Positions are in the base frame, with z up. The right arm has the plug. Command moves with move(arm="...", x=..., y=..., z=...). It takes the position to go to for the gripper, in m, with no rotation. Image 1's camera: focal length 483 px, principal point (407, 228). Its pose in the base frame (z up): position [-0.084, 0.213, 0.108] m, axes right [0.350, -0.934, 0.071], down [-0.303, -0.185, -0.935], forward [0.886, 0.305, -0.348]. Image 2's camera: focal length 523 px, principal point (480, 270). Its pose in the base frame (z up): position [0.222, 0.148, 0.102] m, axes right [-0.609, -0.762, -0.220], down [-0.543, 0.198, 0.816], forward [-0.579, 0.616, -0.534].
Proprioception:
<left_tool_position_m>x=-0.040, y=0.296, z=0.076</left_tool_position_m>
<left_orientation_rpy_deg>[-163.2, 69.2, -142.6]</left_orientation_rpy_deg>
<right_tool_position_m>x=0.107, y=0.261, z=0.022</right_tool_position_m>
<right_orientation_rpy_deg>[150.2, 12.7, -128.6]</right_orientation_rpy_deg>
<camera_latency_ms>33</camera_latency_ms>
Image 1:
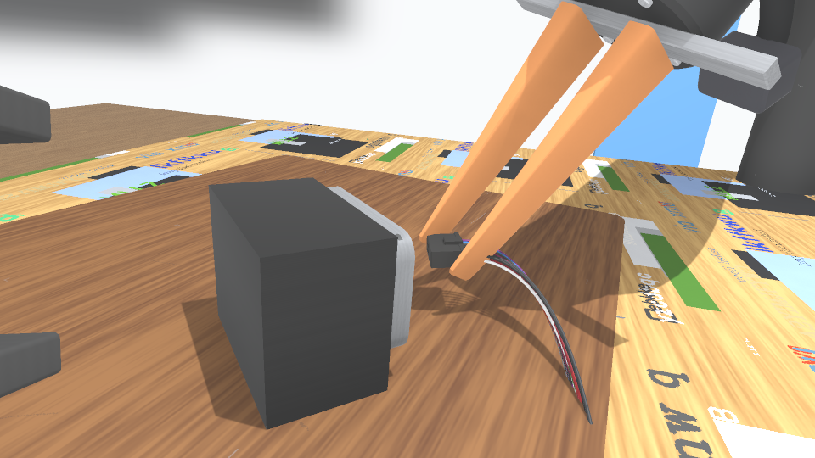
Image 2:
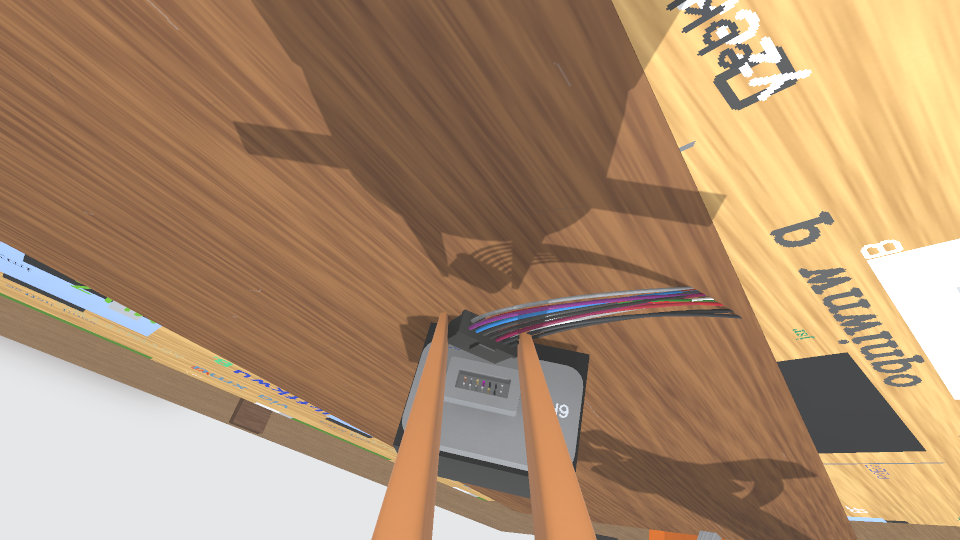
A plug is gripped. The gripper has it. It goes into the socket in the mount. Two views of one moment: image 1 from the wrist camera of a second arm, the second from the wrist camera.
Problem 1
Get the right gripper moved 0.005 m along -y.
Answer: move(arm="right", x=0.107, y=0.256, z=0.022)
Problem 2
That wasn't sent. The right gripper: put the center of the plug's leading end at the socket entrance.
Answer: move(arm="right", x=0.081, y=0.276, z=0.024)
